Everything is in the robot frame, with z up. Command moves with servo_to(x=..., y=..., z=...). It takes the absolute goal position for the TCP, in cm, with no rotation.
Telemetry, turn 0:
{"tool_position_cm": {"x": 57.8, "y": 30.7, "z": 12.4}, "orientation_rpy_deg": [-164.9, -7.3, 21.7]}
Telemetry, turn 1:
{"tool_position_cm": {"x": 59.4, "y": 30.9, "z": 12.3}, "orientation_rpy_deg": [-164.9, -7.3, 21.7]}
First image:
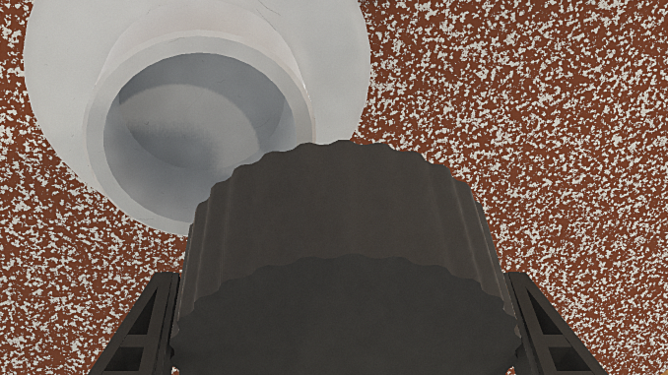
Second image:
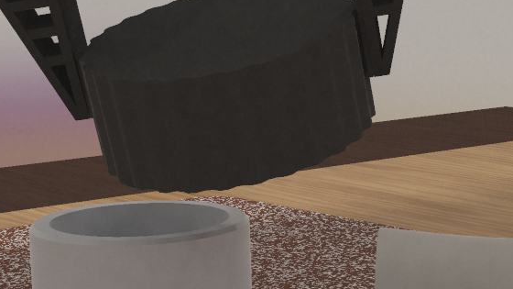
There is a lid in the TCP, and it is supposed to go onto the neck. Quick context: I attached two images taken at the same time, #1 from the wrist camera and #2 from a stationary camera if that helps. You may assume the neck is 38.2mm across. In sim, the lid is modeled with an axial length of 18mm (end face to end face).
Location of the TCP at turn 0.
{"x": 57.8, "y": 30.7, "z": 12.4}

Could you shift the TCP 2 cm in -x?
servo_to(x=57.4, y=30.9, z=12.3)
